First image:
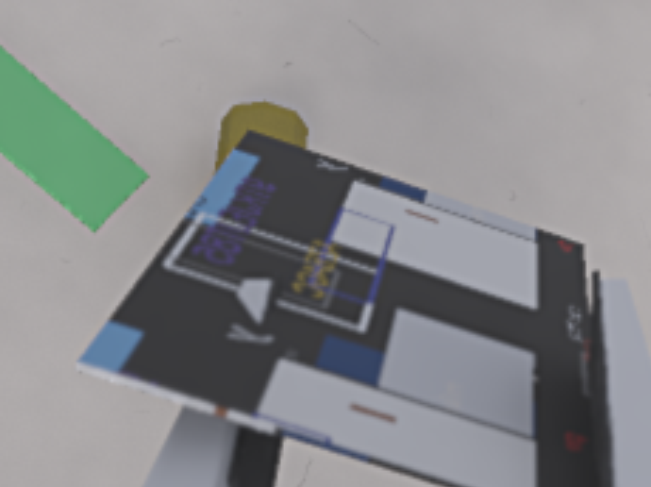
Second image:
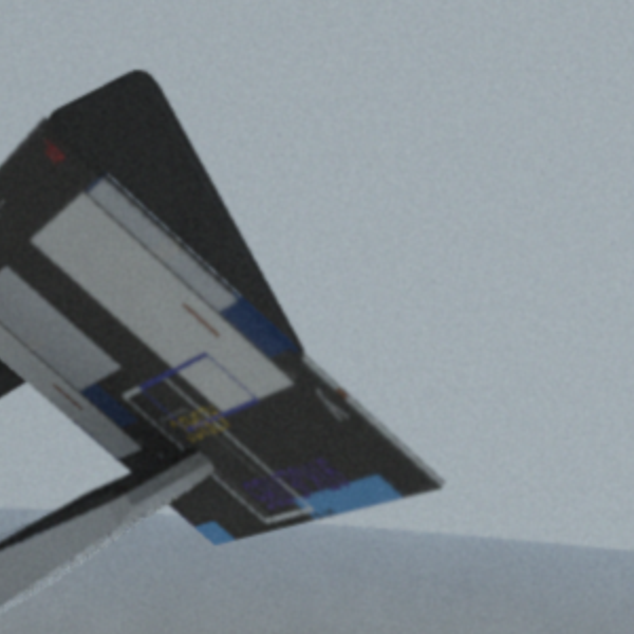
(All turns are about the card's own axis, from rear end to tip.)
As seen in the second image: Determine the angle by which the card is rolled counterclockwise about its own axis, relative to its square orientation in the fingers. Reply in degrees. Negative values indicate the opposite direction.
20

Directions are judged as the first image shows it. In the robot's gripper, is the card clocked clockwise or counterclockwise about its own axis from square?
Clockwise

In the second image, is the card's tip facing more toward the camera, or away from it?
Toward
